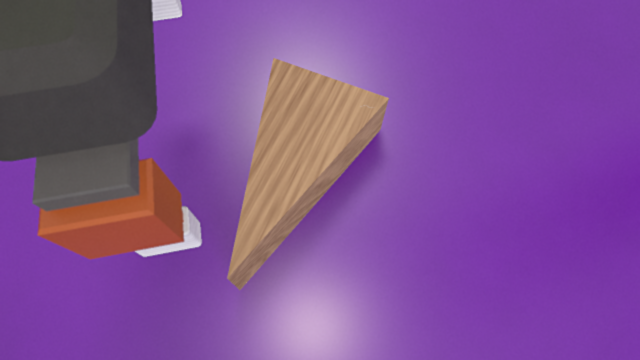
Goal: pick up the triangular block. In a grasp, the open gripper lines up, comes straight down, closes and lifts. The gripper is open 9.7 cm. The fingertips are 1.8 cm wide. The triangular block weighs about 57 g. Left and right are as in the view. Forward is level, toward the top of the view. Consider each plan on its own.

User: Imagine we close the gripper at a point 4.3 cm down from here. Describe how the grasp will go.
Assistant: The fingers miss it, and close on air.

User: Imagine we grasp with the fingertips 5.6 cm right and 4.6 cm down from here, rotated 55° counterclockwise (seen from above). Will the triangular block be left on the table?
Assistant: No

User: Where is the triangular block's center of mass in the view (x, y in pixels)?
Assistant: (301, 150)

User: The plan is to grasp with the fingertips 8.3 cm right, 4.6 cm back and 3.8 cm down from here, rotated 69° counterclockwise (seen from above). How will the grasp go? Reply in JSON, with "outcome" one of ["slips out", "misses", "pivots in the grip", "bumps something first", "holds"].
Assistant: {"outcome": "bumps something first"}

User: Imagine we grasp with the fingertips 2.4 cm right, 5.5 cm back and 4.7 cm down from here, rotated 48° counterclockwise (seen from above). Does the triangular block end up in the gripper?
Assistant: Yes

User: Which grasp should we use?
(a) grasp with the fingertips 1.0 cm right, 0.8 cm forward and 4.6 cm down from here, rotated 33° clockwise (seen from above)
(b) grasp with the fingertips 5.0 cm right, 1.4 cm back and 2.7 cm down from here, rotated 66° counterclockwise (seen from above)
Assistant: (b)

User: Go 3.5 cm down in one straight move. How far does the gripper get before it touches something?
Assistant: All the way

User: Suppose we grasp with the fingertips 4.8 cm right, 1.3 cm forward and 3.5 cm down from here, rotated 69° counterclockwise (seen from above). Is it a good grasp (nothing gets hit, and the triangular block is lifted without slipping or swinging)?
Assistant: Yes

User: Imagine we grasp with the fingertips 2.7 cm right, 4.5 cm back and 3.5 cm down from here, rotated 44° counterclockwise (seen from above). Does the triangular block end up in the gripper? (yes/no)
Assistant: yes

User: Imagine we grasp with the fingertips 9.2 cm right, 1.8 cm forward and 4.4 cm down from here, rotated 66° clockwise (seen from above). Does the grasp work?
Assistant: No

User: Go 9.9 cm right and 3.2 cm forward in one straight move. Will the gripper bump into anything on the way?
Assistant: No.

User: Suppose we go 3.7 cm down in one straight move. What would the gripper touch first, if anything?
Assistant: Nothing
